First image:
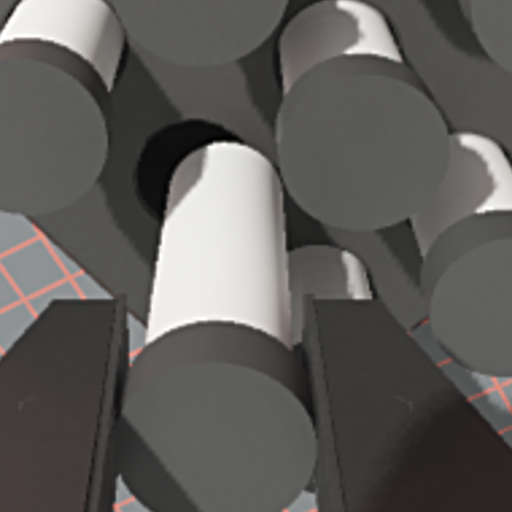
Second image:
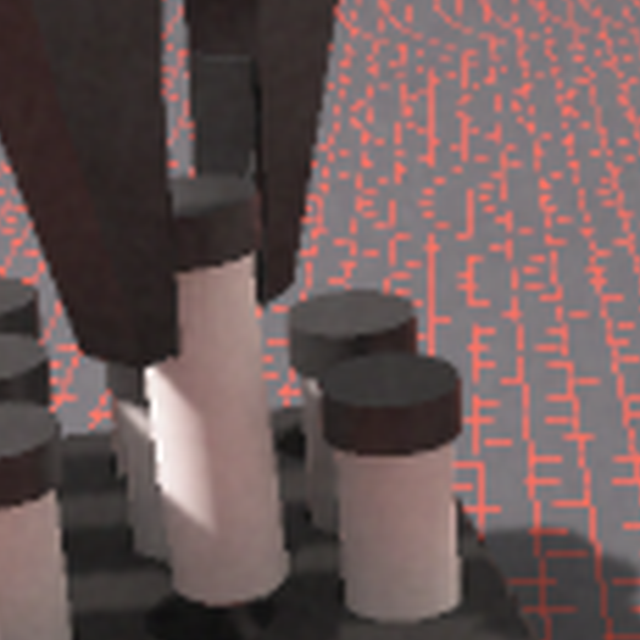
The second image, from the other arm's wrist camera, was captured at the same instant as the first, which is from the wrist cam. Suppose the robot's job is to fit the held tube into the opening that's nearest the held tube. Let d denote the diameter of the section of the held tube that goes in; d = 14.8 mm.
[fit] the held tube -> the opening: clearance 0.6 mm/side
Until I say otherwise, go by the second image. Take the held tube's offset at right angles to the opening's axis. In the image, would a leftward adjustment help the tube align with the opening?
Yes
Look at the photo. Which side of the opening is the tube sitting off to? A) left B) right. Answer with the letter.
B
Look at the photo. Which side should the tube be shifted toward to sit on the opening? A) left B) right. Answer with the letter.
A
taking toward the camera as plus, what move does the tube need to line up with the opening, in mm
+3 mm
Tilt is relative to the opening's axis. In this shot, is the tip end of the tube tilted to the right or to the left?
It's tilted to the right.
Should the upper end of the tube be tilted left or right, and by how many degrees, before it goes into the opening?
Right, 2 degrees
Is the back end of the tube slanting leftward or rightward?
It slants leftward.
